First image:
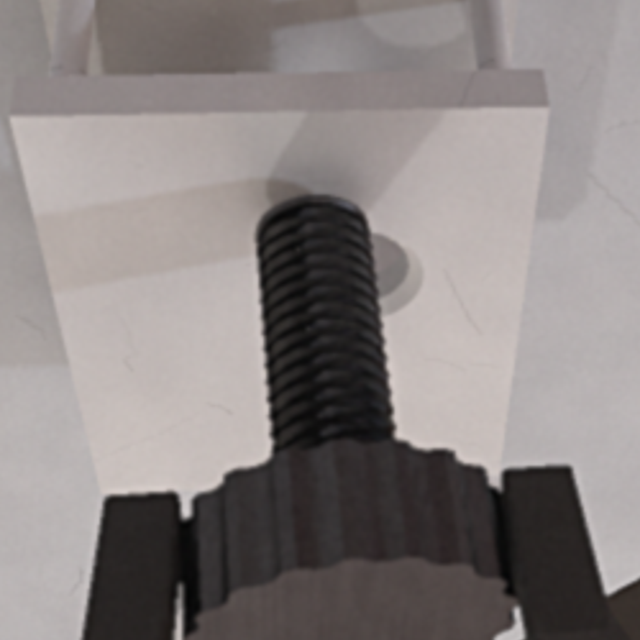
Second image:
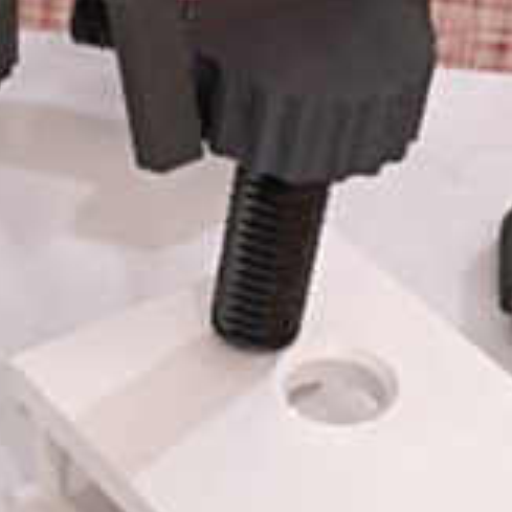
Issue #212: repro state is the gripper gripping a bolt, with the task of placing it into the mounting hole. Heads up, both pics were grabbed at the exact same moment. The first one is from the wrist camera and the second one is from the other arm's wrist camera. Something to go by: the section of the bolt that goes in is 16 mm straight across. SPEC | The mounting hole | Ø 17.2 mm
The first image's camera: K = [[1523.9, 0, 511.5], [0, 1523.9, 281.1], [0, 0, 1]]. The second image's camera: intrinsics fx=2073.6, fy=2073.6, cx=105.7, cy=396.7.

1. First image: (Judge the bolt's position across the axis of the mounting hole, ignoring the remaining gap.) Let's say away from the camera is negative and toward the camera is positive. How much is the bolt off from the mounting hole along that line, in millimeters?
+15.8 mm
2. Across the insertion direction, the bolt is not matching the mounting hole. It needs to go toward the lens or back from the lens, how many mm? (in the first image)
Back from the lens, 15.8 mm.
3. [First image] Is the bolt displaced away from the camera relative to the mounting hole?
No
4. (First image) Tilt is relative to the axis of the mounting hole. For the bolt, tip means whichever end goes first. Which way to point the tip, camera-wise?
Away from the camera.
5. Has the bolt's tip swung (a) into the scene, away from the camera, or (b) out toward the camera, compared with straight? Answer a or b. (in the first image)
b
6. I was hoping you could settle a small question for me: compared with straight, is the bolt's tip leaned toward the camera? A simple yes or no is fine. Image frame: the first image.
Yes
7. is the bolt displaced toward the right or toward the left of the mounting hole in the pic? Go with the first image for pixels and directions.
toward the left
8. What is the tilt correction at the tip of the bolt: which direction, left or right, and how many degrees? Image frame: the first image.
Right, 2.9°
